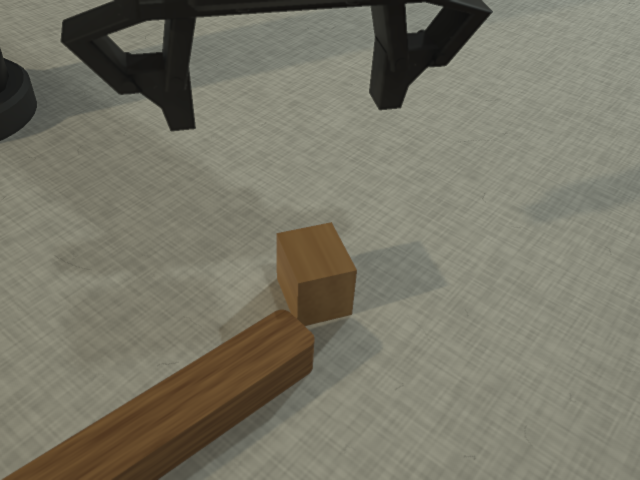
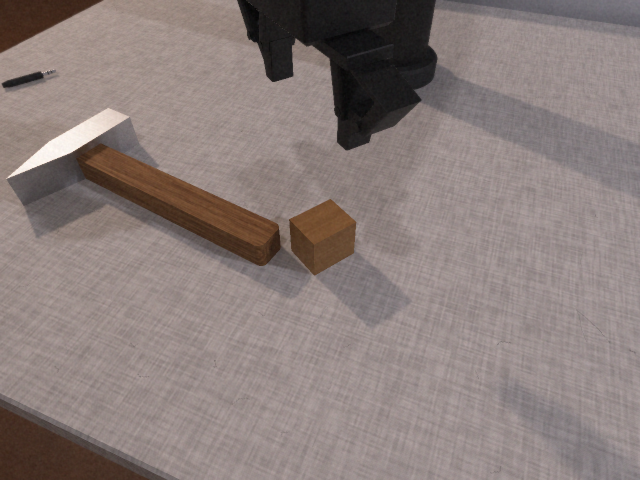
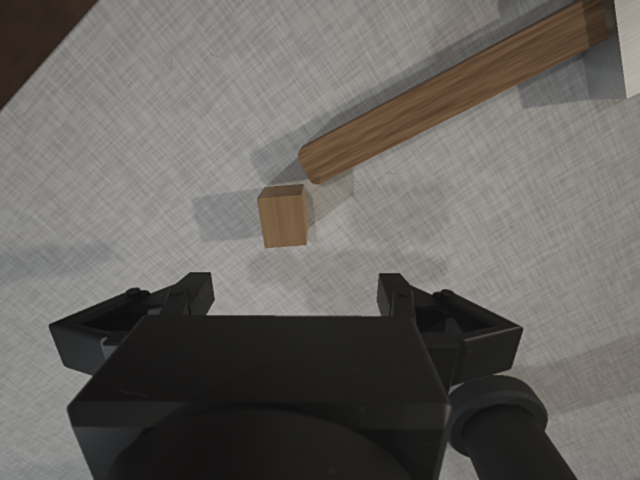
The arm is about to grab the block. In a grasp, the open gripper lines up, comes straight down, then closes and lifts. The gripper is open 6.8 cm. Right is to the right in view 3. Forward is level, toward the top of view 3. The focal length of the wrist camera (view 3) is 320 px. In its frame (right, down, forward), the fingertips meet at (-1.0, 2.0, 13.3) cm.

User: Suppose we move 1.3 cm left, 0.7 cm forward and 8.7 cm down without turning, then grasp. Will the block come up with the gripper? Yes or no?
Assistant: Yes

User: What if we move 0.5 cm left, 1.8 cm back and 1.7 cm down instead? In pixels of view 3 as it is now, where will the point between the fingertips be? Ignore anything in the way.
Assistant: (288, 300)

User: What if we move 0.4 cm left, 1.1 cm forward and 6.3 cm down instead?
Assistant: (296, 213)

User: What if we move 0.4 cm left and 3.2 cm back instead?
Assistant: (289, 347)

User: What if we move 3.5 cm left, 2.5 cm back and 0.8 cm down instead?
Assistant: (223, 325)
